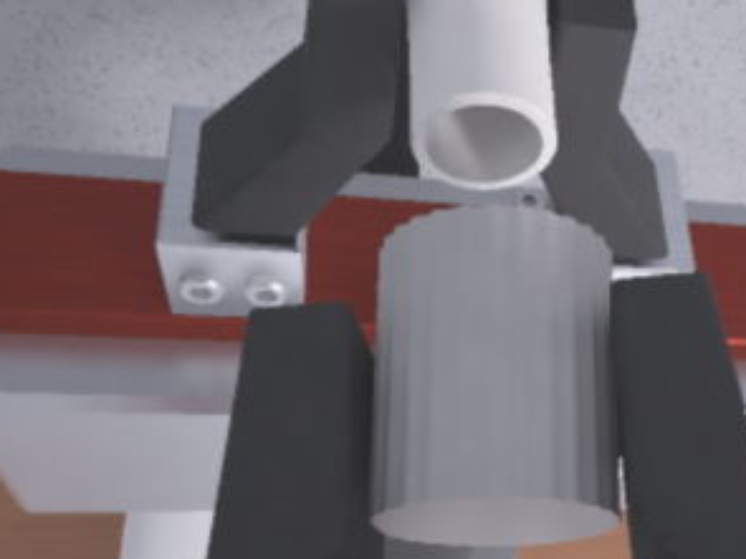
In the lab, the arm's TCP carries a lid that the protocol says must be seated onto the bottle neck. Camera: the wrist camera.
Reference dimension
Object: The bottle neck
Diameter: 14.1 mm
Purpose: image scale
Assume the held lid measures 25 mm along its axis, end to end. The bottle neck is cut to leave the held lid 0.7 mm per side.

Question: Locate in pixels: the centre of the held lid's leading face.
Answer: (497, 261)

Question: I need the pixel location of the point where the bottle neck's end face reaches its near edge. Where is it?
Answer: (481, 94)

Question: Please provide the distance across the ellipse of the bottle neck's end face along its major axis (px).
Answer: 145 px

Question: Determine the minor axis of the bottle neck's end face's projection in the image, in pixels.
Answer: 96 px

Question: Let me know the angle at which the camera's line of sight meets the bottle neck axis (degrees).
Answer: 50.0°

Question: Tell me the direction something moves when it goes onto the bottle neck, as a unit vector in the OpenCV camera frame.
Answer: [-0.09, -0.90, 0.43]

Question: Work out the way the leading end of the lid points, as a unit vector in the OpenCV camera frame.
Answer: [-0.03, -0.95, 0.31]

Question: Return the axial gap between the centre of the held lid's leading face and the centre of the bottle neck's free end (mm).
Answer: 13.3 mm

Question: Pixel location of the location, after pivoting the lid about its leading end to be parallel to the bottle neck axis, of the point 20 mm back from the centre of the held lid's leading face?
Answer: (509, 461)

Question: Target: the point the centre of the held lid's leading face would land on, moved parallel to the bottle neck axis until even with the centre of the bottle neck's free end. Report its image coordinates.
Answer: (491, 147)

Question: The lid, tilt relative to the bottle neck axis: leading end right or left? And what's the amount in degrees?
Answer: Right, 3.2°

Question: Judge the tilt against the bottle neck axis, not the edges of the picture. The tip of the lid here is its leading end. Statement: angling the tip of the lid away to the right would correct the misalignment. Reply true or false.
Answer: false

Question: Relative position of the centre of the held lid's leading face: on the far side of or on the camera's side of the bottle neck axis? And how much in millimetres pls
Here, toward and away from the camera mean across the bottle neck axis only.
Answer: Far side, 0.3 mm

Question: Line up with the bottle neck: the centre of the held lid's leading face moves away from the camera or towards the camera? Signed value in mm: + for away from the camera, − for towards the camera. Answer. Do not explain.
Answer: -0.3

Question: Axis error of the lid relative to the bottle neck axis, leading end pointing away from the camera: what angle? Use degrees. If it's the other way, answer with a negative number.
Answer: -7.5

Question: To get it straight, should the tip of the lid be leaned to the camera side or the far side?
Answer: Lean it 7.5° to the far side.

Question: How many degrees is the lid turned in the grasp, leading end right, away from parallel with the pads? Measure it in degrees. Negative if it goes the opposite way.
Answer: 3.7

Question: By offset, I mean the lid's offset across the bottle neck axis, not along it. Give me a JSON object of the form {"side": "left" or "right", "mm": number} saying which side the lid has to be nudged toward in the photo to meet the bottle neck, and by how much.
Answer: {"side": "left", "mm": 0.6}

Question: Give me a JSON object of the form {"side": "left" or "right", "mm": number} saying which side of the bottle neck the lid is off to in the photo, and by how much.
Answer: {"side": "right", "mm": 0.6}
